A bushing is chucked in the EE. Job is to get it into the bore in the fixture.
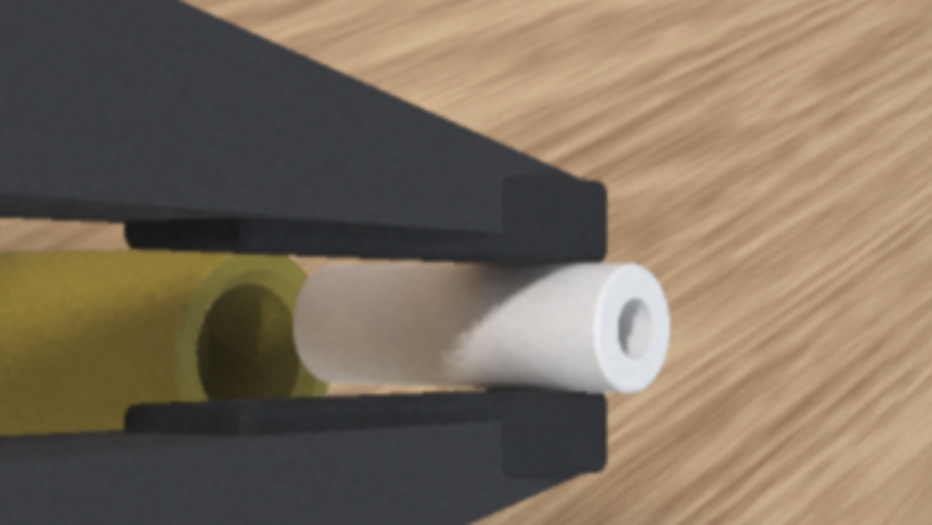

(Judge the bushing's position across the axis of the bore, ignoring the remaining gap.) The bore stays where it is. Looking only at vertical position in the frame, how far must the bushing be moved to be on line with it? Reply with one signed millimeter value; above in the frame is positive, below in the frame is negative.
-2.5 mm

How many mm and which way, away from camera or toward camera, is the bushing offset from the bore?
3.4 mm toward the camera.

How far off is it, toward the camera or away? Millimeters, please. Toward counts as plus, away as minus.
+3.4 mm
